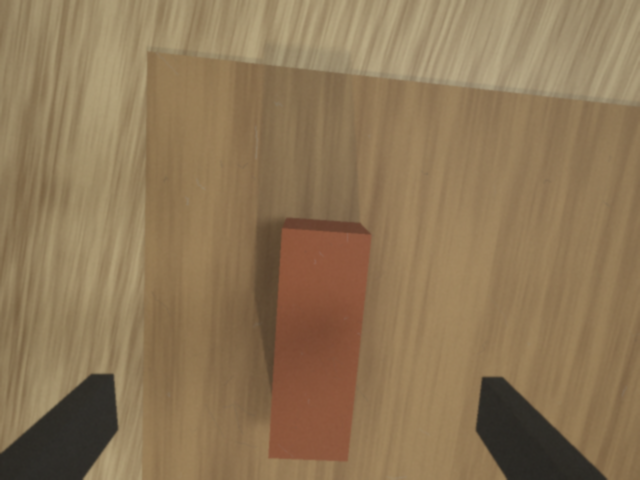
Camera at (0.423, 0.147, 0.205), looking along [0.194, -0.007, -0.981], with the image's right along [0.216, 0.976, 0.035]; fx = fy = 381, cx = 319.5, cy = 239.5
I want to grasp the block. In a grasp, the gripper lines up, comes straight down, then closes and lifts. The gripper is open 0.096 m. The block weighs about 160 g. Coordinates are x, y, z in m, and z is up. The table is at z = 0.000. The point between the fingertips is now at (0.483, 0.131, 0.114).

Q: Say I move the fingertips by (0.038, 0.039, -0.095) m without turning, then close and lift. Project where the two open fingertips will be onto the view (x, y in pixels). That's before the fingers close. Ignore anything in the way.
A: (300, 339) and (480, 341)

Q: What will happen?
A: A finger hits the block on the way in.
